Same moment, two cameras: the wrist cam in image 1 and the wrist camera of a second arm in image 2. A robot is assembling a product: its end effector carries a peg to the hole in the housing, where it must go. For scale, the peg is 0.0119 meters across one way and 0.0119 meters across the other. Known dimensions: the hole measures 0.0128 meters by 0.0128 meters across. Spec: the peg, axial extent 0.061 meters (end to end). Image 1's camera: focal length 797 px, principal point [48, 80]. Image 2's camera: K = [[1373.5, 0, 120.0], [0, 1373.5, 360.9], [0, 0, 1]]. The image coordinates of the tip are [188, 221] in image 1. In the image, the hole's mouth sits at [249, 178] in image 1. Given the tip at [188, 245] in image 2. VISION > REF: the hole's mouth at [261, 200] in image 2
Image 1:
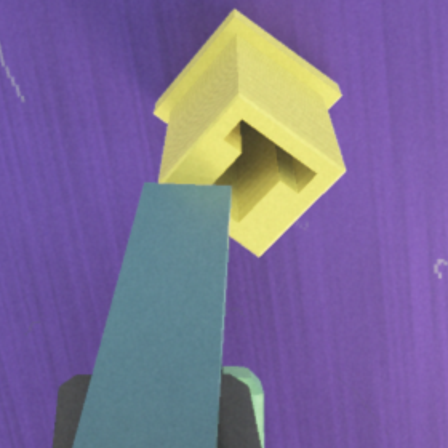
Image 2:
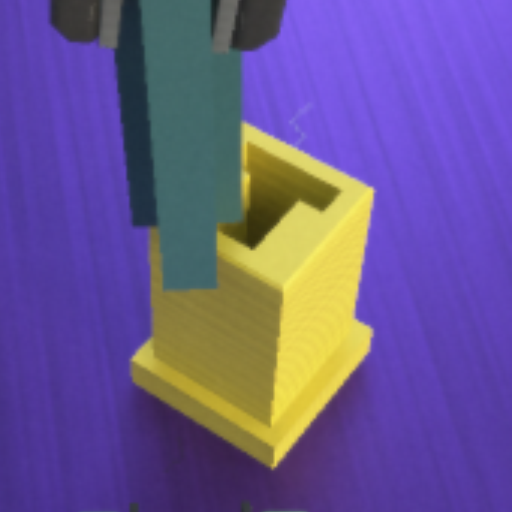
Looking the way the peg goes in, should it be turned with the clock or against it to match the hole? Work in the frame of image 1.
With it
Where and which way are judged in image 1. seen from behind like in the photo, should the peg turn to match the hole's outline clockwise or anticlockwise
clockwise
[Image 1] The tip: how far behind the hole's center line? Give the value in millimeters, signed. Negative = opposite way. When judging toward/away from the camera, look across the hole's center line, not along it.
6.8
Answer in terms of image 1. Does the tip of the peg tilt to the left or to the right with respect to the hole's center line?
right
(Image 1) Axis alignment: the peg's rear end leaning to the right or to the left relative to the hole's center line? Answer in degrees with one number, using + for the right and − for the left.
-2
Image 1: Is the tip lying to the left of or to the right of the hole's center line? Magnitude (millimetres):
8.2 mm left
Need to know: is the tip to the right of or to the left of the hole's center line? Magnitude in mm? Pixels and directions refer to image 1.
8.2 mm left
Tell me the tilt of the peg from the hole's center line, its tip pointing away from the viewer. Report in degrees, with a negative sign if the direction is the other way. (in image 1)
-1
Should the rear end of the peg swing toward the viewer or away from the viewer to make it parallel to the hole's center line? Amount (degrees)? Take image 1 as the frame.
1° toward
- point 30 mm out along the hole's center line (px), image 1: [256, 313]
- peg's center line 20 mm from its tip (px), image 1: [174, 308]
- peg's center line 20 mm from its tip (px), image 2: [181, 112]
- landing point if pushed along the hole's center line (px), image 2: [188, 249]
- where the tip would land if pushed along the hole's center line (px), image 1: [188, 218]
